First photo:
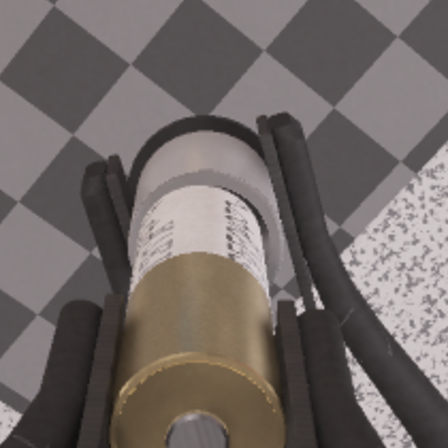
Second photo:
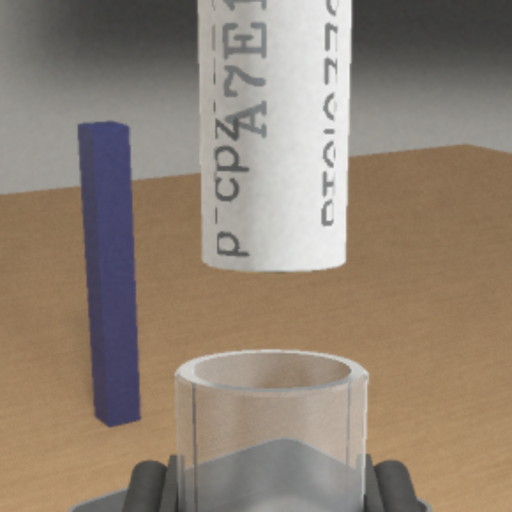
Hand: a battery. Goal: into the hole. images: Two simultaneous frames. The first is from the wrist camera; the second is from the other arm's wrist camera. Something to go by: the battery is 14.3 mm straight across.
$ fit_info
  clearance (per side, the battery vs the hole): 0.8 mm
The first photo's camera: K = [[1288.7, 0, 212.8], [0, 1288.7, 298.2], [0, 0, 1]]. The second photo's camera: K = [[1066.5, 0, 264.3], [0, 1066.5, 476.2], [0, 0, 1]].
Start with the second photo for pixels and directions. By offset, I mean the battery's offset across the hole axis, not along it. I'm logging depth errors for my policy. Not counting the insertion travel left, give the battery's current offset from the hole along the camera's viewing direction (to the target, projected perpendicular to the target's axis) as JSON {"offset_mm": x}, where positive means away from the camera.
{"offset_mm": 3.7}
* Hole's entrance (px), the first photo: [205, 247]
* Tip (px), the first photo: [199, 244]
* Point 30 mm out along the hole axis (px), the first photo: [205, 338]
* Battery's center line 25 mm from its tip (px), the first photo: [198, 322]
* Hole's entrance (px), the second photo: [271, 369]
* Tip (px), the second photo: [273, 264]
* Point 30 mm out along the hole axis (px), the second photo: [272, 46]
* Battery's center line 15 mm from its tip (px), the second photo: [274, 106]
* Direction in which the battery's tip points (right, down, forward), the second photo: [0.00, 0.95, 0.32]
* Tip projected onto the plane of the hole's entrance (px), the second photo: [273, 361]
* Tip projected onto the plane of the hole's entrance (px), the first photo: [200, 219]
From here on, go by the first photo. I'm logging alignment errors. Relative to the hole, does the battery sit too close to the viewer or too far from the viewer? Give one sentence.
It sits too close to the viewer.
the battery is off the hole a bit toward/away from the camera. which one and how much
toward, 3.6 mm
